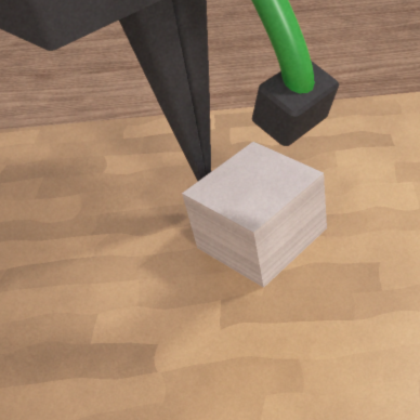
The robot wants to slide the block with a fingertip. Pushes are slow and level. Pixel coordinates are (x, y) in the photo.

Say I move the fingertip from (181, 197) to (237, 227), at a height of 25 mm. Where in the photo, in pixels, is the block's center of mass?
(258, 211)

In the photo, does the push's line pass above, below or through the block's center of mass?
Below it

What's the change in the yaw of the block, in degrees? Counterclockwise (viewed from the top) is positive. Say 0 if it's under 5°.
30
